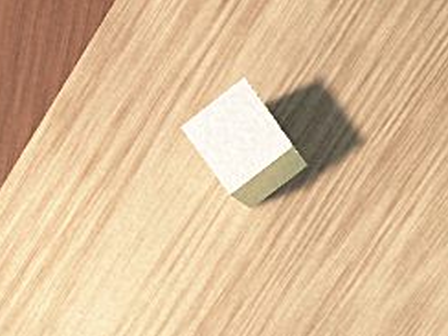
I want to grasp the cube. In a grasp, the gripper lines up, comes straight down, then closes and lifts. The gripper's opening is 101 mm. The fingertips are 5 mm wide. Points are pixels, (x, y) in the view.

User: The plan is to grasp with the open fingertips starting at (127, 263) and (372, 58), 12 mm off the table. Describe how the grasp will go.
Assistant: It's held firmly, and lifts cleanly.
